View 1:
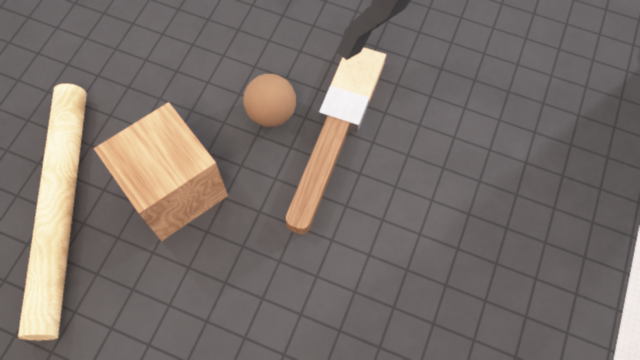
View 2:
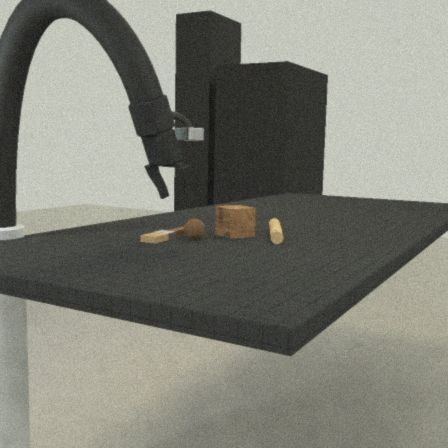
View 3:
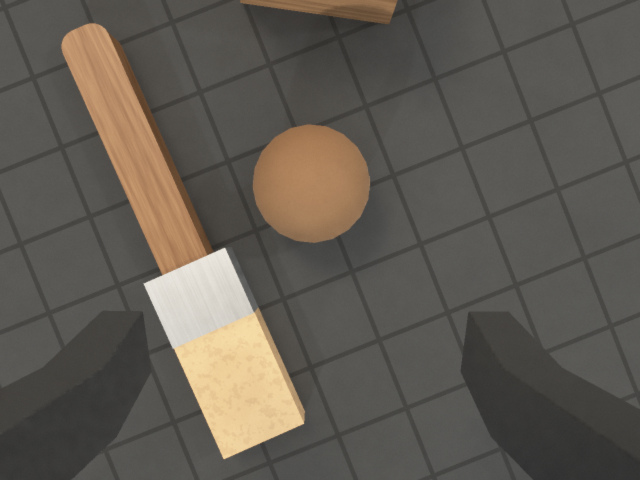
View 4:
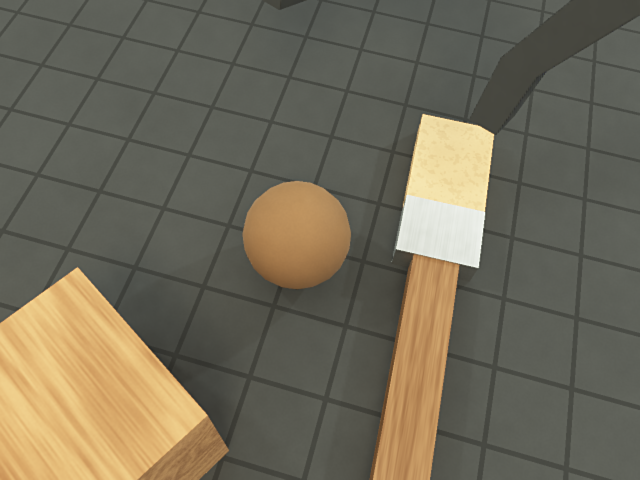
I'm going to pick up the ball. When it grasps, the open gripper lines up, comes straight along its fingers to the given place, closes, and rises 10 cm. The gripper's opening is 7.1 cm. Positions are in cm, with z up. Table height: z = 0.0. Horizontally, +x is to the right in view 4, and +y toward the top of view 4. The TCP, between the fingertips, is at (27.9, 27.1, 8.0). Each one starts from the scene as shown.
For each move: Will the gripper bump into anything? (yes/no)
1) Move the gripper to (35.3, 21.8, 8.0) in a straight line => no
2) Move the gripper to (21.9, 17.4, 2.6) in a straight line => yes
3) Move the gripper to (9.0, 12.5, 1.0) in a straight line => yes
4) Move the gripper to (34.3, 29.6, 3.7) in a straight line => no
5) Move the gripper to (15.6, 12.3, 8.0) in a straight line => no
